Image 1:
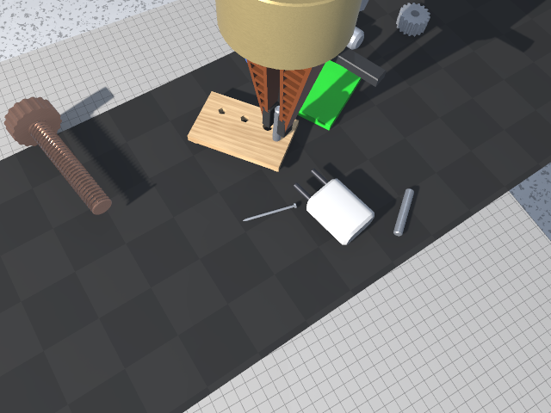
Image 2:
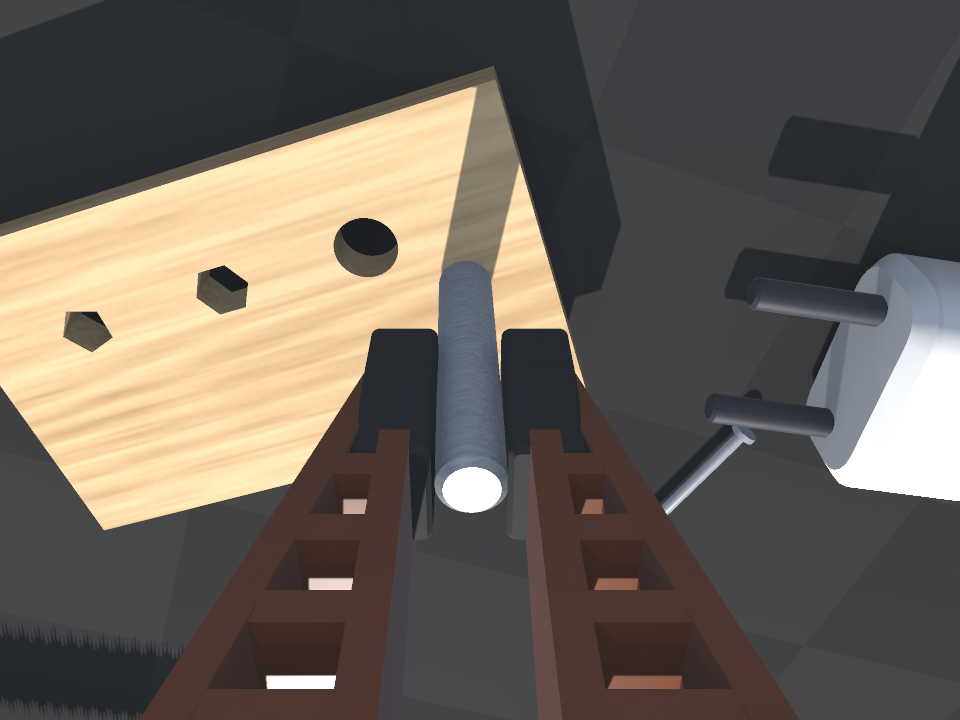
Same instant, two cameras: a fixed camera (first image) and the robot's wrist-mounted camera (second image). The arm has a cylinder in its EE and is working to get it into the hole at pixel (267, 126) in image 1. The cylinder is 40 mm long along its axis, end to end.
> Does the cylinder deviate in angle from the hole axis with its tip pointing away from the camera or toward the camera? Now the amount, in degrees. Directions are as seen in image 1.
away, 1°
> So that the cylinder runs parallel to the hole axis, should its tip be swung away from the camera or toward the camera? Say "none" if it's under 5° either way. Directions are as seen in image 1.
none
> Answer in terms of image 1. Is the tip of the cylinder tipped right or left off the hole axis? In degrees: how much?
left, 1°
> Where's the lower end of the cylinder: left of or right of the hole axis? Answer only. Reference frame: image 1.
right
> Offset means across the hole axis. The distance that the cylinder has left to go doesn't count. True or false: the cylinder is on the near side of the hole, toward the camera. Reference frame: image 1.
True
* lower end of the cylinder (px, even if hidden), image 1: (276, 138)
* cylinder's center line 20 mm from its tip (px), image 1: (277, 124)
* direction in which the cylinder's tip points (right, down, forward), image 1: [-0.05, 0.40, 0.91]
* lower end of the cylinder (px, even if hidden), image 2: (465, 282)
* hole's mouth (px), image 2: (365, 248)
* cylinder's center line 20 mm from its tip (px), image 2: (468, 366)
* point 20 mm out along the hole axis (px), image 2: (346, 326)
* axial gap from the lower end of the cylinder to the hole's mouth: 0 mm
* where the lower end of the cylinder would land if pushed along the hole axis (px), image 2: (465, 281)
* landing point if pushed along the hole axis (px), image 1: (276, 138)
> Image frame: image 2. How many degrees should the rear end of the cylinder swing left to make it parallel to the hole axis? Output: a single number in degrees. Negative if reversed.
1
